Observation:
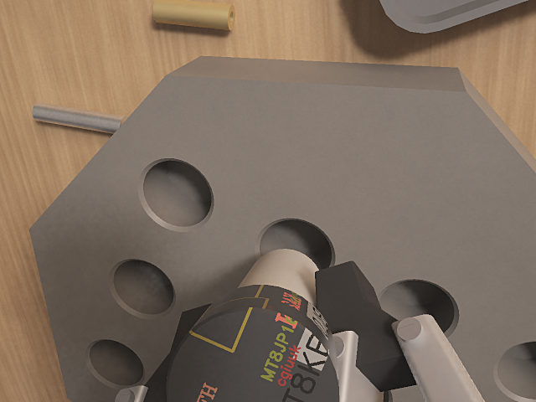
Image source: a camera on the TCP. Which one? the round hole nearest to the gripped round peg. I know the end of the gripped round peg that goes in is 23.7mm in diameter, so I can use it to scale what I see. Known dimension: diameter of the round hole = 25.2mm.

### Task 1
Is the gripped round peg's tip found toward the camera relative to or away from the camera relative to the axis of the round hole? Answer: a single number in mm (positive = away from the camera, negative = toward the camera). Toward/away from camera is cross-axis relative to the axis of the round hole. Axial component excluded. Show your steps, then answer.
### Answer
Leading end at (284, 286), round hole at (294, 254)
Gap along the axis ≈ 17.5 mm
Pushed straight in, it lands at (295, 257)
Its miss has a component of 2.0 px away from the camera
Scale that way ≈ 2.45 px/mm
Offset = 2.0 / 2.45 = 0.8 mm
Answer: 0.8
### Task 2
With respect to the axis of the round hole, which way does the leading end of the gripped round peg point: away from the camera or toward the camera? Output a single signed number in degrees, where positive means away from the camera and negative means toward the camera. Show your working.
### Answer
If it were straight, the gripped round peg would be seen about 37° from end-on
It's seen about 13° from end-on
Its rear end leans 37 - 13 = 24° toward the camera, so its leading end points away from the camera
Answer: 24
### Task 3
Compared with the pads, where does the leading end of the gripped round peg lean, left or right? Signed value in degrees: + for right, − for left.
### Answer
-15
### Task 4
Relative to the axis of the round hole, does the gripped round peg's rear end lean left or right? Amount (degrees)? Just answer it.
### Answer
Right, 1°
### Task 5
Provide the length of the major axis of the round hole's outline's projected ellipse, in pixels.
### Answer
74 px
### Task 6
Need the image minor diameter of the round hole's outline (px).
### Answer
62 px
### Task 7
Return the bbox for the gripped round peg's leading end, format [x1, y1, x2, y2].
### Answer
[247, 248, 322, 323]
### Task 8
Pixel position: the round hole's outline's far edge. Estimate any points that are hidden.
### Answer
(283, 282)
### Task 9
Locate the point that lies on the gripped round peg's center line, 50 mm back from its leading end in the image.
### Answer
(269, 336)
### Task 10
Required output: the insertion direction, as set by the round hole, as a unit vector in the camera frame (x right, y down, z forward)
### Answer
[0.24, -0.43, 0.87]
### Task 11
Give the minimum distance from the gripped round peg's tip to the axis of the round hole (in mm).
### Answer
1.1 mm
